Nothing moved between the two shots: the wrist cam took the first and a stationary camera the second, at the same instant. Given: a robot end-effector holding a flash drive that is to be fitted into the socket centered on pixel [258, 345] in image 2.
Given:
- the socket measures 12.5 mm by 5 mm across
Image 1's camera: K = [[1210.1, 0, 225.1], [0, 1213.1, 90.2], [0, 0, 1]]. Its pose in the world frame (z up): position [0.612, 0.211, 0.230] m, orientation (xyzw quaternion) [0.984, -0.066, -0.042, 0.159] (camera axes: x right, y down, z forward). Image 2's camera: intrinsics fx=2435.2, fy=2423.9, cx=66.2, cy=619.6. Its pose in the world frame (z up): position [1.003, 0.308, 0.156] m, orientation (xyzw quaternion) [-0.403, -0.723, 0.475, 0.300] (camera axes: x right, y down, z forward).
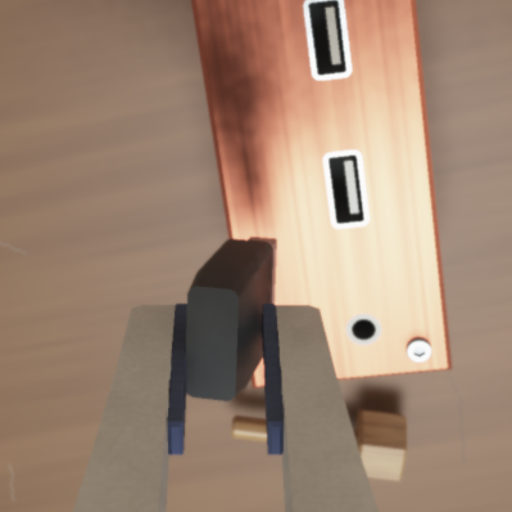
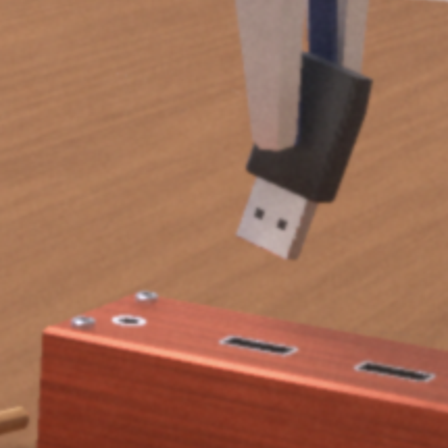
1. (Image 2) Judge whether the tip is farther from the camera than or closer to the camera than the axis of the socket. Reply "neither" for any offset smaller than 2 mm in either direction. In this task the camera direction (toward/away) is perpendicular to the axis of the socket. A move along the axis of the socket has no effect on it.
farther

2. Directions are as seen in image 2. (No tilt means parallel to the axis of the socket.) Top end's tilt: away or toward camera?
away

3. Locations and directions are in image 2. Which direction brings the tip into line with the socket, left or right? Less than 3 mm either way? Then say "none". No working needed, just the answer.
none

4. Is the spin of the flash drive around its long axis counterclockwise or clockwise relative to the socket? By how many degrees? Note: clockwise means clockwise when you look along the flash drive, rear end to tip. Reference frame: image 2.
8° clockwise

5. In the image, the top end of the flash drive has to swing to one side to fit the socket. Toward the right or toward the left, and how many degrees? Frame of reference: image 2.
Toward the left, 15°
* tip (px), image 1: (262, 273)
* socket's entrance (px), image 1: (346, 189)
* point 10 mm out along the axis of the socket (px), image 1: (348, 214)
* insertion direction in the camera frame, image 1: [0.06, -0.32, 0.95]
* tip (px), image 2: (266, 248)
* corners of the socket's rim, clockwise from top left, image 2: (221, 342), (233, 337), (295, 349), (283, 354)
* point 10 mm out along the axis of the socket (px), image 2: (262, 292)
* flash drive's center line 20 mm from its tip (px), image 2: (303, 146)
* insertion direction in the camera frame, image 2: [-0.05, 0.93, 0.37]
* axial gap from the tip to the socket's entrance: 14.5 mm
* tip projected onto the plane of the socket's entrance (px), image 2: (260, 323)
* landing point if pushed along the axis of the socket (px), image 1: (265, 234)

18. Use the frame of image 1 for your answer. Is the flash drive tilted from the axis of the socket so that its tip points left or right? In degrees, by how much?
9° right
